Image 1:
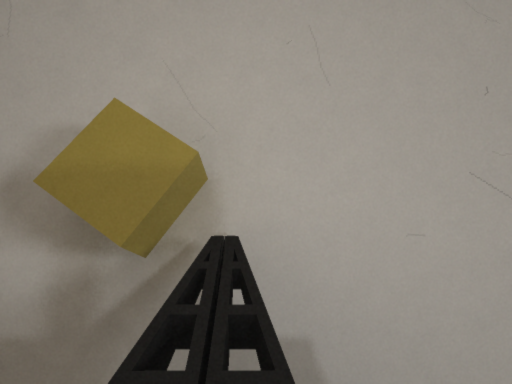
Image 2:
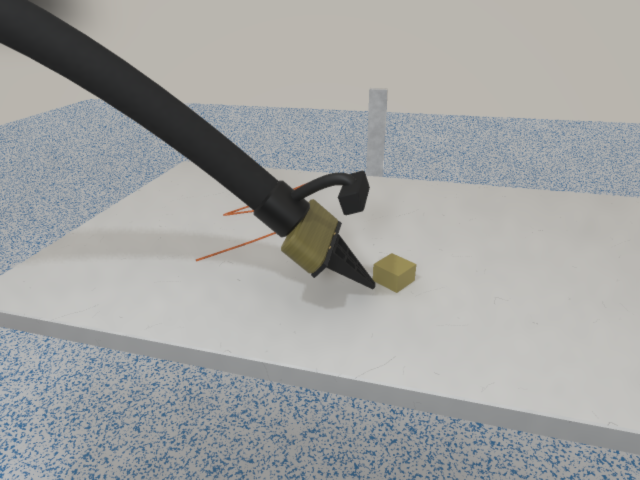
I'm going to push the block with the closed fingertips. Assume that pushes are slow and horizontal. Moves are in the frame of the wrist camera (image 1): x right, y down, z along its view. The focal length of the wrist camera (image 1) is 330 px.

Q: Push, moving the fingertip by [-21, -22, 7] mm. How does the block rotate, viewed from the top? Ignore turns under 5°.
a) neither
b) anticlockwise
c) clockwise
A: b
